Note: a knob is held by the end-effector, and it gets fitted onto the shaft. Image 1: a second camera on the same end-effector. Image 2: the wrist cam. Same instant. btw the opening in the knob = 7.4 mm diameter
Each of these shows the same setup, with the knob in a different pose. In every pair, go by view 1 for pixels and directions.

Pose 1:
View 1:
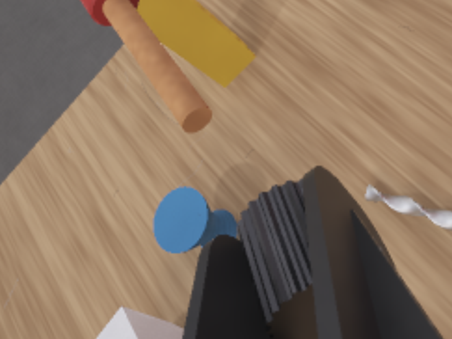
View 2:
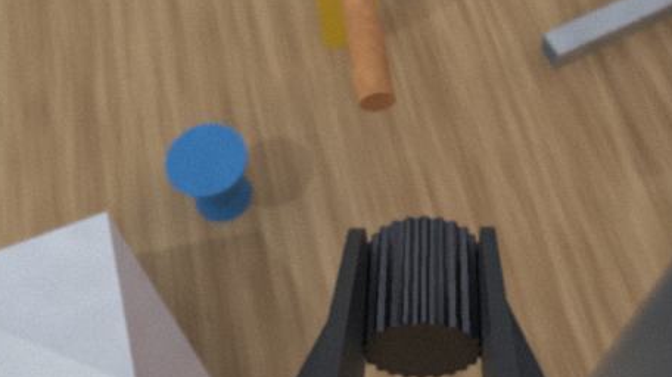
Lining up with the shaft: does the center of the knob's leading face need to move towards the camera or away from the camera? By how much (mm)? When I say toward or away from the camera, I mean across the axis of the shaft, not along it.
0.1 mm away
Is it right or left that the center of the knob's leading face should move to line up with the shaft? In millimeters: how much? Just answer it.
3.4 mm left
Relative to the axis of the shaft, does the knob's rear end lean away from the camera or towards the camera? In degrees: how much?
10° towards

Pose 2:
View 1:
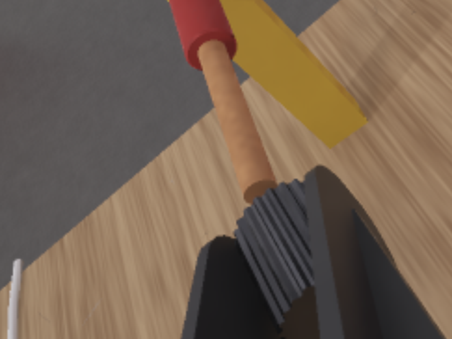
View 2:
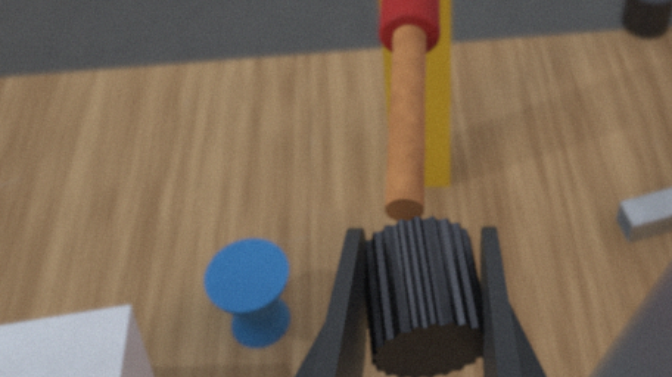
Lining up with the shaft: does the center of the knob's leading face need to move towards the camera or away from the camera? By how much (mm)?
0.7 mm away
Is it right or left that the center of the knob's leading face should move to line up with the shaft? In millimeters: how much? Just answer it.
2.0 mm left
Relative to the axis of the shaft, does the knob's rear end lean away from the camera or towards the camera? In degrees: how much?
2° towards

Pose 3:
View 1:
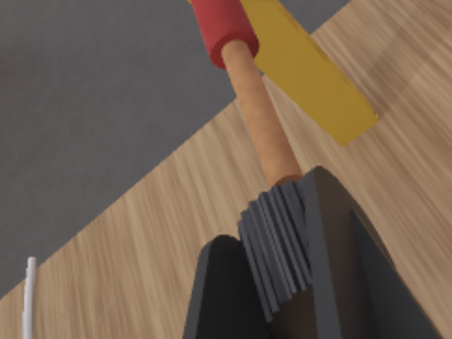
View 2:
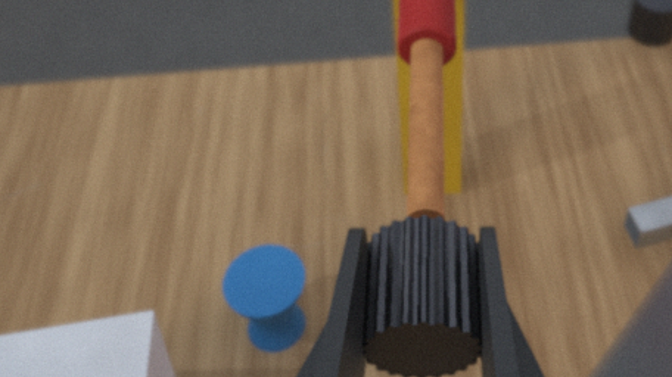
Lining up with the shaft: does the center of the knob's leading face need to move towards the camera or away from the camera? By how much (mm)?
5.1 mm away
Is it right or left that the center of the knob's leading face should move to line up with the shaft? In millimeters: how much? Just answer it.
2.1 mm right
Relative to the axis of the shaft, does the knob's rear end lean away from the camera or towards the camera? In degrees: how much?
0°
